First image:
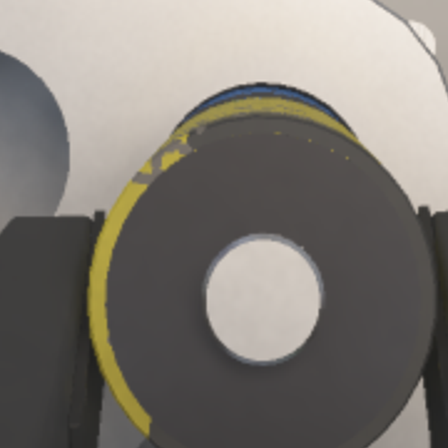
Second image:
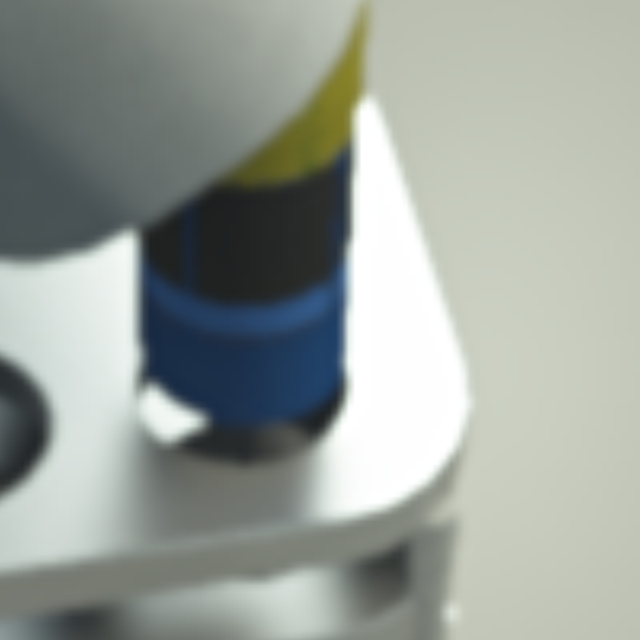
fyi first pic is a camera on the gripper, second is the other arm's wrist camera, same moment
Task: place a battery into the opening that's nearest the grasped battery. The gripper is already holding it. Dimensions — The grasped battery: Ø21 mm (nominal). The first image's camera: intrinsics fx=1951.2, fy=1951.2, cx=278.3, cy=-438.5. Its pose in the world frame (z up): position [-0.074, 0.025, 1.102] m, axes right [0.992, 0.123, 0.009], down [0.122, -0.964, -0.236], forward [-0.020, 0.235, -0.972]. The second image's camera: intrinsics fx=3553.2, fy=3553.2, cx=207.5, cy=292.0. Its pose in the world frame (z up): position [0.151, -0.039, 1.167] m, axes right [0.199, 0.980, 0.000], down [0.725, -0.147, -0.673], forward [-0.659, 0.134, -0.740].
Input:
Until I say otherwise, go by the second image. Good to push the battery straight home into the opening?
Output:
Yes. It's lined up and straight, so guide it straight in.
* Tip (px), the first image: [261, 201]
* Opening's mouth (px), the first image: [262, 197]
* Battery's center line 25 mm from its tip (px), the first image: [261, 226]
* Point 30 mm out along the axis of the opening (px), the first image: [263, 226]
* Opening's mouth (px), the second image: [244, 380]
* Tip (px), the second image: [244, 346]
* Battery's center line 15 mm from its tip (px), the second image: [245, 240]
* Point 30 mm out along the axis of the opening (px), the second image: [246, 167]
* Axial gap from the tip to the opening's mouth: 5.0 mm
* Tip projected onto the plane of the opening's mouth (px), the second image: [243, 379]
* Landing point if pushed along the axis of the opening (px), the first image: [261, 197]
